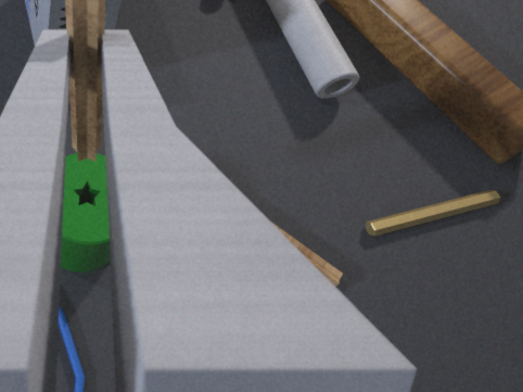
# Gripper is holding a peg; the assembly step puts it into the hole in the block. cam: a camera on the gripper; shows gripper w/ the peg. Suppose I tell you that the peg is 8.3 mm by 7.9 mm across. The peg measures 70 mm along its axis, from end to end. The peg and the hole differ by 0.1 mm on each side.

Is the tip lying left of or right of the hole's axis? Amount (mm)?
3.3 mm left

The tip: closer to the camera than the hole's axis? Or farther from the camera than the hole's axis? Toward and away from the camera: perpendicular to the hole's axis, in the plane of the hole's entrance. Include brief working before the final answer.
Tip at (86, 150), hole at (87, 194)
Gap along the axis ≈ 20.9 mm
Pushed straight in, it lands at (79, 181)
Its miss has a component of 11.1 px farther from the camera
Scale that way ≈ 2.93 px/mm
Offset = 11.1 / 2.93 = 3.8 mm
Answer: farther

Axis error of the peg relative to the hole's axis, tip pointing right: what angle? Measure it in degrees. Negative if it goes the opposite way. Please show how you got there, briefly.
Tip at (86, 150)
50 mm back along its center line: (85, 44)
If it were straight, that would be at (110, 46)
The difference has a component of 24.2 px left
At about 4.49 px/mm, that's 24.2 / 4.49 = 5.4 mm
Its top leans asin(5.4 / 50) = 6° that way, so its tip points right
Answer: 6

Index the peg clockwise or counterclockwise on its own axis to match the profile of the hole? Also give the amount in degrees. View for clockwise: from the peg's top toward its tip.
1° clockwise
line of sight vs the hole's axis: 24°
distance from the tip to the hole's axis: 5.0 mm
